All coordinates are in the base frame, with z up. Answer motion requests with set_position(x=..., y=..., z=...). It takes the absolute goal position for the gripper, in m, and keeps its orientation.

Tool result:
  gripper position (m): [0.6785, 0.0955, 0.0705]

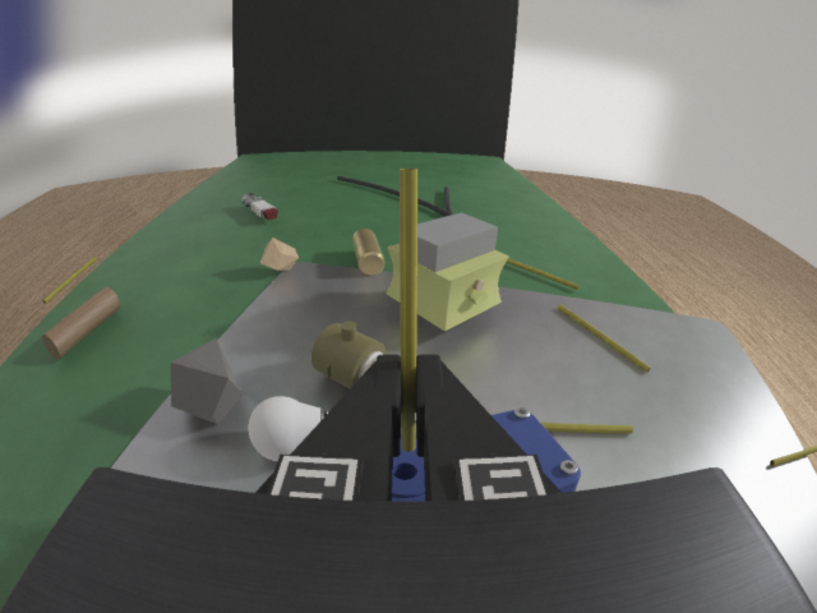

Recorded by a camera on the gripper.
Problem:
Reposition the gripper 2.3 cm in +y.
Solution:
set_position(x=0.6785, y=0.1185, z=0.0705)
